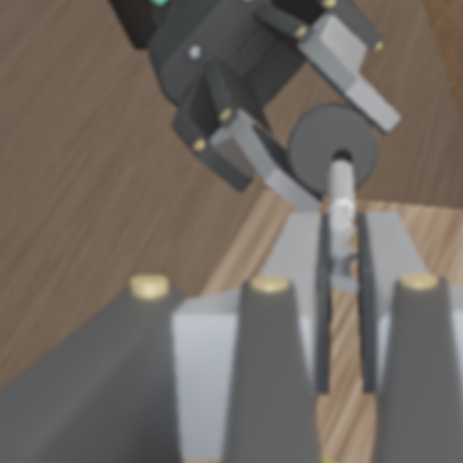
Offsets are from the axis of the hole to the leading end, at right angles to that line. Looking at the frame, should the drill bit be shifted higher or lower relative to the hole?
Lower
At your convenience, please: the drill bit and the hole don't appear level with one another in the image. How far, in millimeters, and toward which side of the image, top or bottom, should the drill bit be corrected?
Toward the bottom, 3.9 mm
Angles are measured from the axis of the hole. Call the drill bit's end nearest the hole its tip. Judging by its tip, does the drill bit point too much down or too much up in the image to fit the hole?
up
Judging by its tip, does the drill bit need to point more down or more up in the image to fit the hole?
down
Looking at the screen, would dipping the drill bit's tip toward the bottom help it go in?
Yes
